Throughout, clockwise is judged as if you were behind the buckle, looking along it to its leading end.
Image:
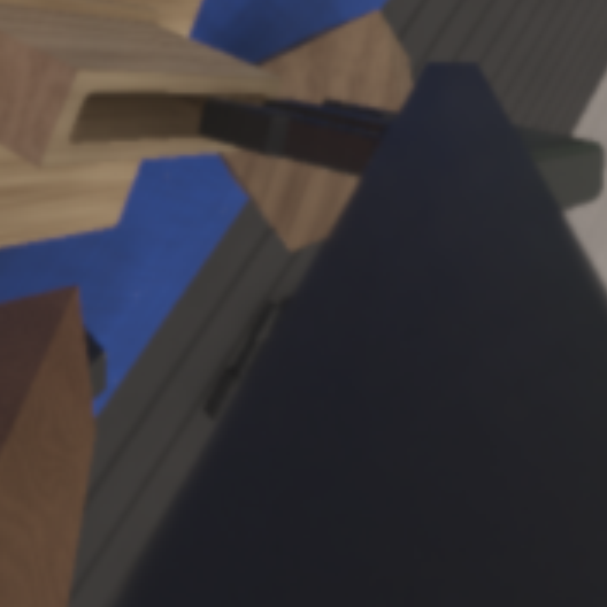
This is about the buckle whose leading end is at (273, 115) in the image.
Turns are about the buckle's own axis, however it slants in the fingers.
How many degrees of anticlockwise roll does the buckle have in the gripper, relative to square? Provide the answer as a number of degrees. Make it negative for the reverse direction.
-19
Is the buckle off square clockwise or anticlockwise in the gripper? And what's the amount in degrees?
19 degrees clockwise
